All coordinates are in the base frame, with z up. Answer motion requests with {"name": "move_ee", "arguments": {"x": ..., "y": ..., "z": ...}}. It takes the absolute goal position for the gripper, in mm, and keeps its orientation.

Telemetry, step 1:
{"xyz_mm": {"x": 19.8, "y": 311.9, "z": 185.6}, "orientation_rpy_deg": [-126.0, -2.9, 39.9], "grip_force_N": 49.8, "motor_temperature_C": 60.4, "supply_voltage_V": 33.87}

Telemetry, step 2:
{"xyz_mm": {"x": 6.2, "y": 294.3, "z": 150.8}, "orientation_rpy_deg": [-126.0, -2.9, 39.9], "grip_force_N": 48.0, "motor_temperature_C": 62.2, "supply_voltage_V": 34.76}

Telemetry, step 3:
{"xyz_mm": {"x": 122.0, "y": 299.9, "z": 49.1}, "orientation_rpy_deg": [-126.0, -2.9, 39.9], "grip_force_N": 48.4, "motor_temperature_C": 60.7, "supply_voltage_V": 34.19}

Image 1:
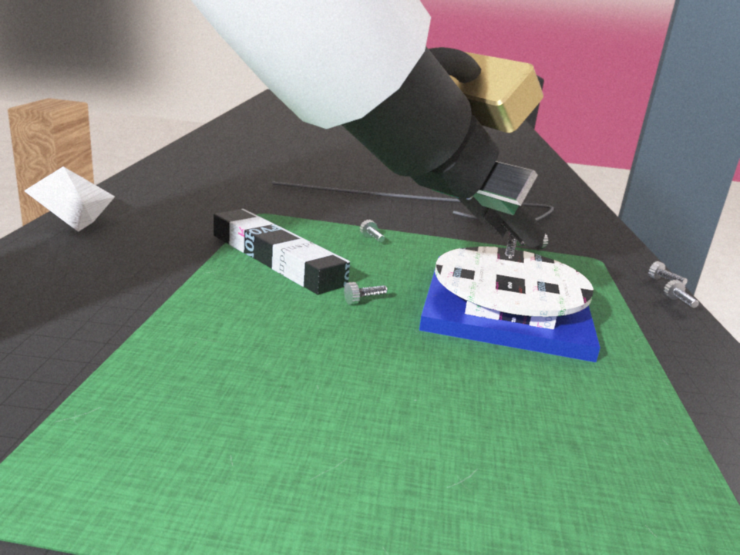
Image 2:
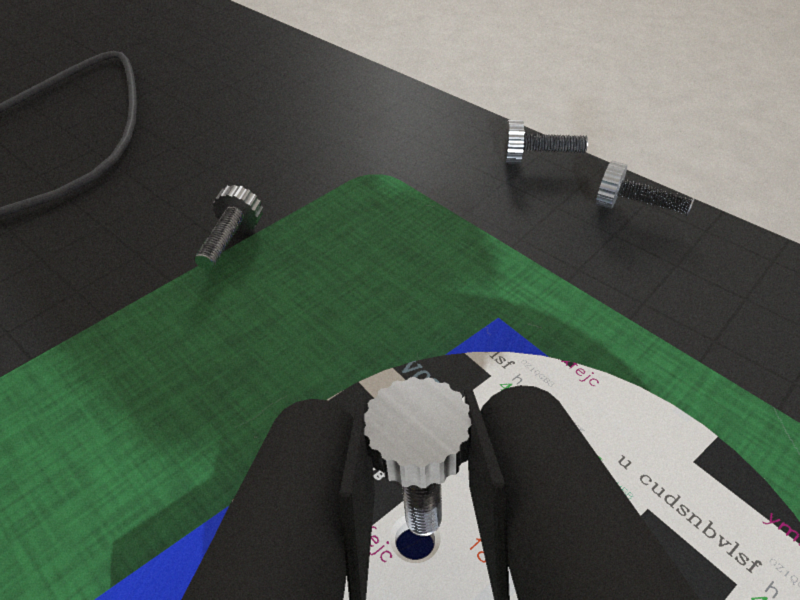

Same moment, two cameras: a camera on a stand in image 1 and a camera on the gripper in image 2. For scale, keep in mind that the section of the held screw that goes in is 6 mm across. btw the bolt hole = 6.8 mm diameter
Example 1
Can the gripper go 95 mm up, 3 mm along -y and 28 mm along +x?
{"name": "move_ee", "arguments": {"x": 150.0, "y": 296.9, "z": 144.1}}
